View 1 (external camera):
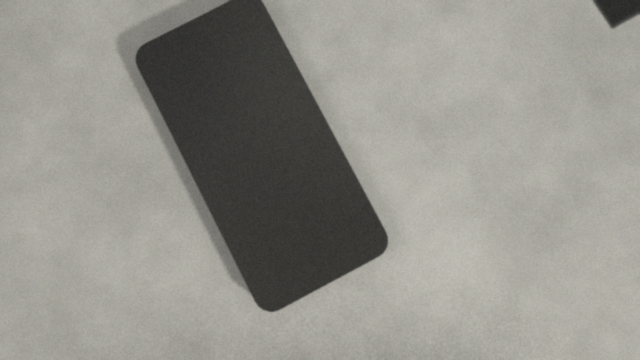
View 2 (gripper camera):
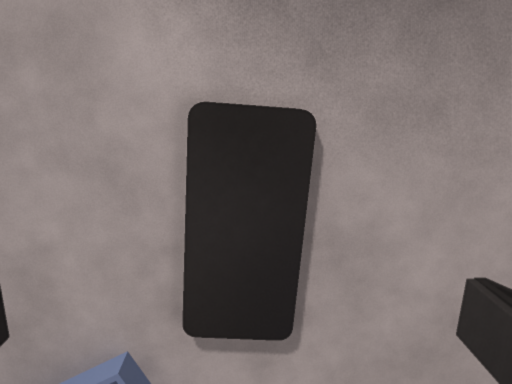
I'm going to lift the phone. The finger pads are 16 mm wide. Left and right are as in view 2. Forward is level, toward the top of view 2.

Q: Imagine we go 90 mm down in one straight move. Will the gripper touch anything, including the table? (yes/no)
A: no
